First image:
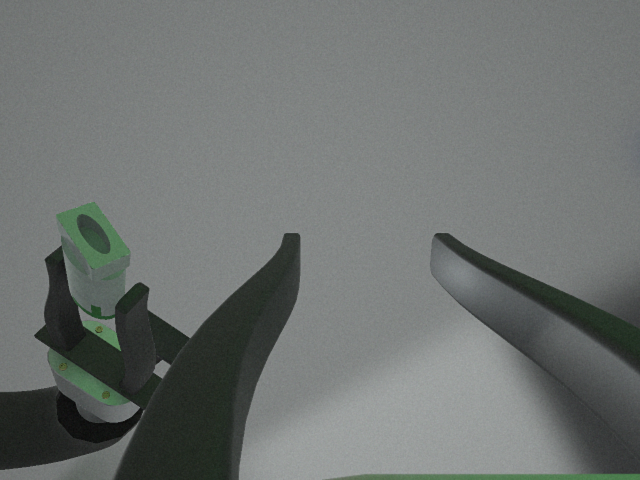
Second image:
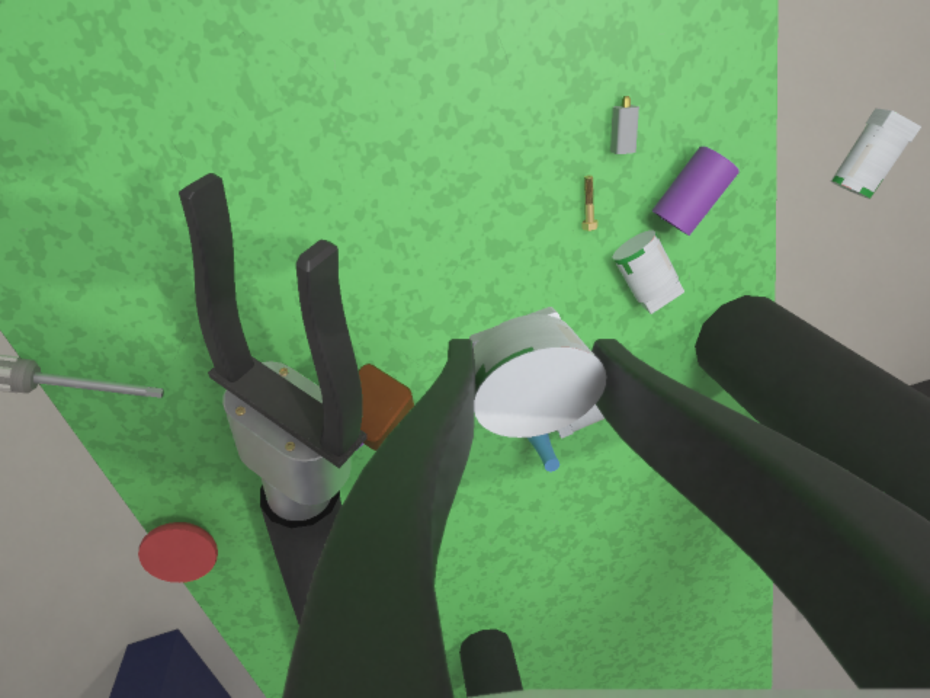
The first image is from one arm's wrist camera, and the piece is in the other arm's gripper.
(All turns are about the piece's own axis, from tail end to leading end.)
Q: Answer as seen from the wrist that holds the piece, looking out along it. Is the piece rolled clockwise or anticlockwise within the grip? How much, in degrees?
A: Anticlockwise, 20°
